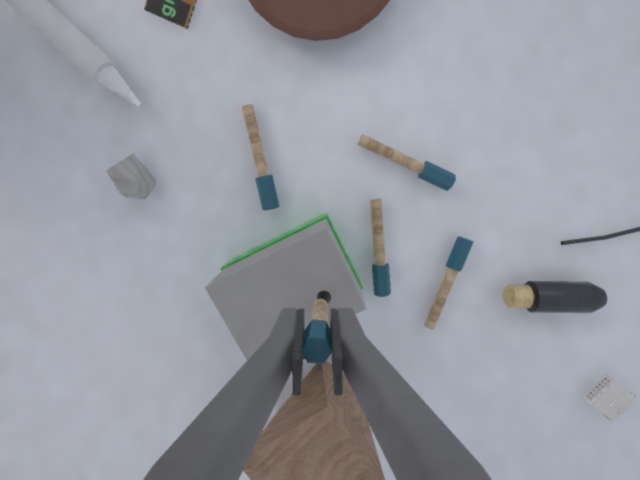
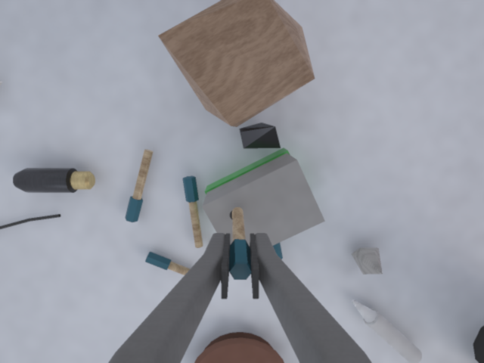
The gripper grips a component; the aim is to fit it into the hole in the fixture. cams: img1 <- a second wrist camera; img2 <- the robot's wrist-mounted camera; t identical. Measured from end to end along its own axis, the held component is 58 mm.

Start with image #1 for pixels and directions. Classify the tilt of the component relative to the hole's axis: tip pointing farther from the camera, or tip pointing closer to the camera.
Farther
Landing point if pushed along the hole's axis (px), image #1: (320, 303)

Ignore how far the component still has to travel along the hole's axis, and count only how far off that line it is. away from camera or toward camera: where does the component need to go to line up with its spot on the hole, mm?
toward camera, 3.1 mm
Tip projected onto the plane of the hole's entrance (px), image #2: (237, 210)
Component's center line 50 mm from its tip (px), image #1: (317, 342)
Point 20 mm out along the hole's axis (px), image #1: (323, 313)
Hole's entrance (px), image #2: (235, 215)
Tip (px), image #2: (237, 211)
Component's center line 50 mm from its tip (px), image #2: (240, 260)

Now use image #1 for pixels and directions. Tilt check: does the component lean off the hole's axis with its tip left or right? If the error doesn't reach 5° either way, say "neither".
neither
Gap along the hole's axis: 2.8 mm

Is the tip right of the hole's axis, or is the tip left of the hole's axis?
Left
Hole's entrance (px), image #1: (324, 297)
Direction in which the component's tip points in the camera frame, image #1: [0.03, -0.08, 1.00]
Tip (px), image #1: (320, 305)

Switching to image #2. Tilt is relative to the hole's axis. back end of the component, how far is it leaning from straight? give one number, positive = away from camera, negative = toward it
+7°

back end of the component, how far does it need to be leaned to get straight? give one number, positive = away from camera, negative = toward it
-7°
